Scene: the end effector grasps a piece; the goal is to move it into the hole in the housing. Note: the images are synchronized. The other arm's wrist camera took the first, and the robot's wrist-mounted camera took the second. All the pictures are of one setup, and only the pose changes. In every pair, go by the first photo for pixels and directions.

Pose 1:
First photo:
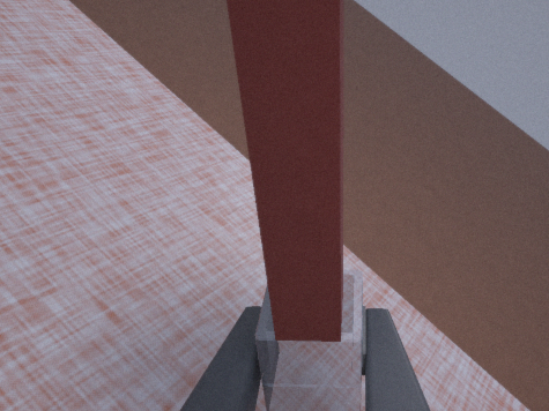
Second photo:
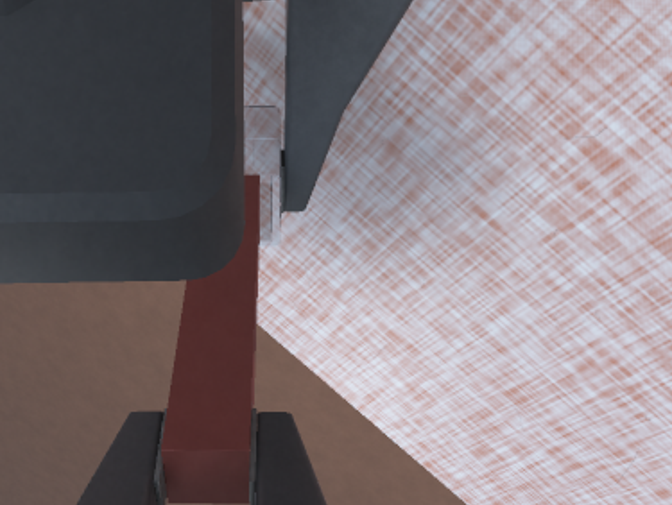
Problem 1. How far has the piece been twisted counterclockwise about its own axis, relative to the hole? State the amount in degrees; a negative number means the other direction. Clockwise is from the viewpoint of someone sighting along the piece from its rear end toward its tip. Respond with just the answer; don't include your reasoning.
0
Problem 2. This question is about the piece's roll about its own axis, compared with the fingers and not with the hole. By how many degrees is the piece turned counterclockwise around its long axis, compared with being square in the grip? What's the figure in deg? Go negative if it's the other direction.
0
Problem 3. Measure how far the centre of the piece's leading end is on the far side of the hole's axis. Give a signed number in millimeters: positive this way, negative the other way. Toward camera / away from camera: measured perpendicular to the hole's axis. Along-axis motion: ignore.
-7.2
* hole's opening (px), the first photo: (312, 301)

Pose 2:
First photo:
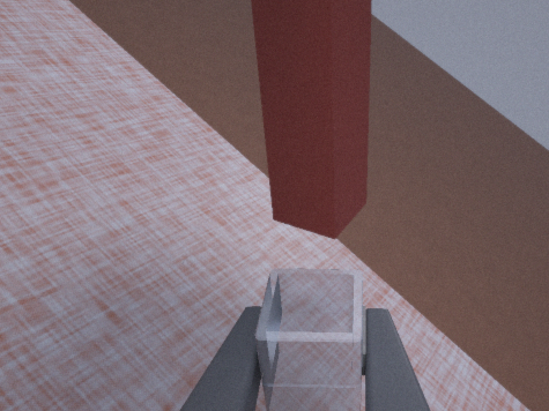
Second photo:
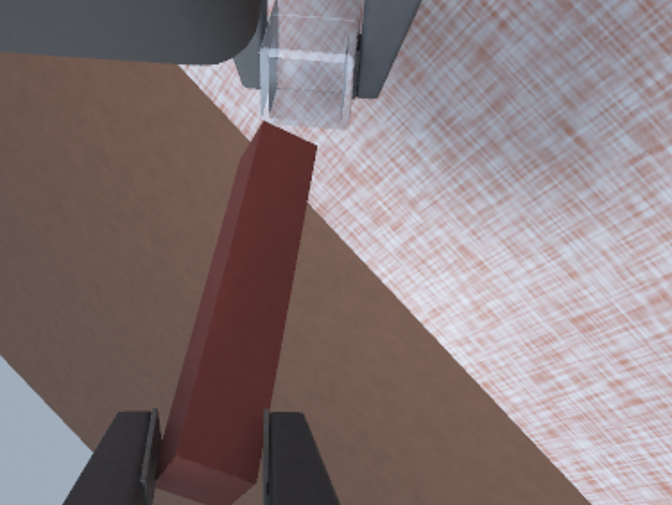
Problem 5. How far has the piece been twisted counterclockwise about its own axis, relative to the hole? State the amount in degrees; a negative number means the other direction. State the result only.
-25
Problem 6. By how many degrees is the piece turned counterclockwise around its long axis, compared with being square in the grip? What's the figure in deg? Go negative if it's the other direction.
-25
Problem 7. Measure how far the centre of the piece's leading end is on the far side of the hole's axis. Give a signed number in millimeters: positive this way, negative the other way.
-2.8
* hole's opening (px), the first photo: (312, 301)

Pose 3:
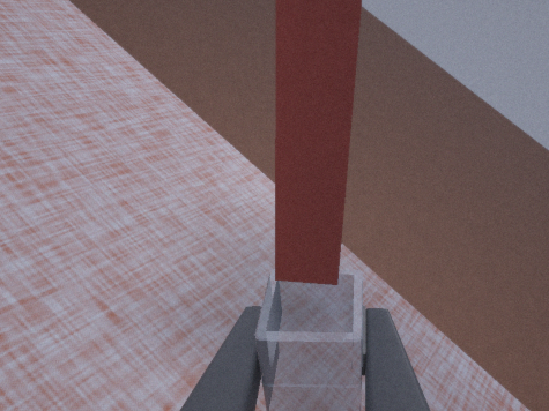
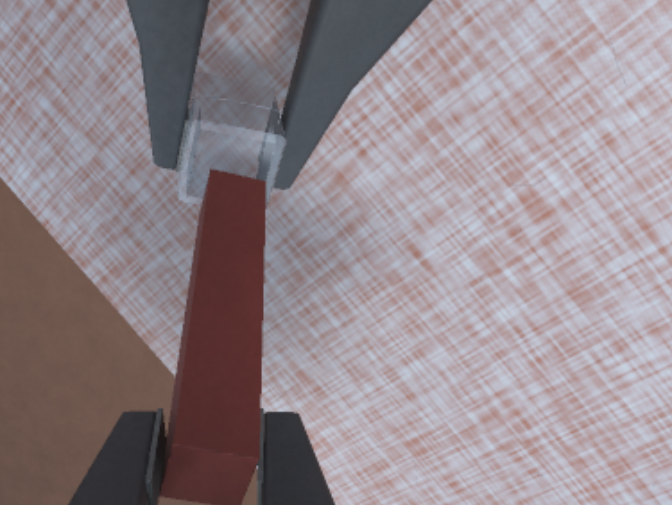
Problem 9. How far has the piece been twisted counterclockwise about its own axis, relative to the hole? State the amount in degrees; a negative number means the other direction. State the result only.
-1
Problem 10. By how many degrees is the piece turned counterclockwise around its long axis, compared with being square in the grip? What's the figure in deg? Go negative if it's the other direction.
-15
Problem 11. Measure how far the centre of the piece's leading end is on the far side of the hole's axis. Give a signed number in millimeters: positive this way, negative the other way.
2.9
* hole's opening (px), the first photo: (312, 301)

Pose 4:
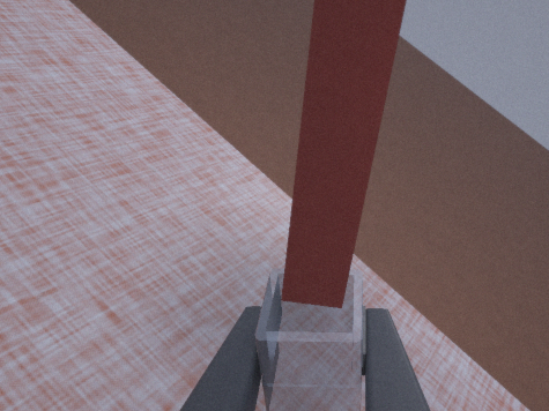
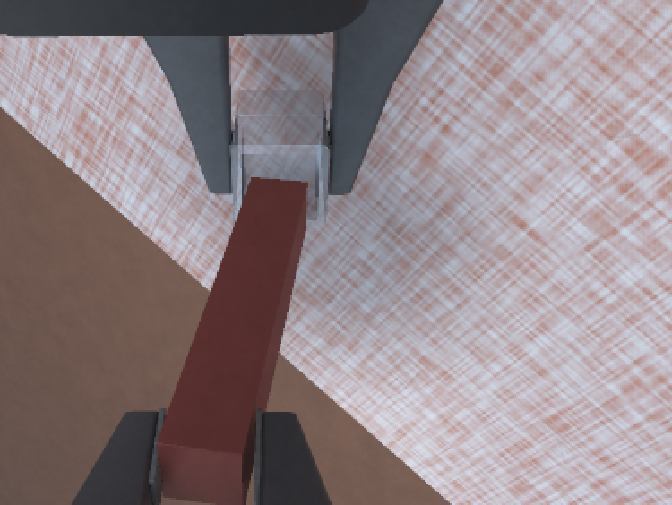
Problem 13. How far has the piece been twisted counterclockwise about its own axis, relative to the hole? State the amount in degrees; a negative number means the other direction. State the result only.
0
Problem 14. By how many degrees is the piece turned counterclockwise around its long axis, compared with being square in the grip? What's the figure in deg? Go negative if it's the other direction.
0
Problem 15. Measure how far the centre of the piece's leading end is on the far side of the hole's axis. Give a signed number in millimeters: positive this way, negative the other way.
2.2
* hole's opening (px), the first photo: (312, 301)
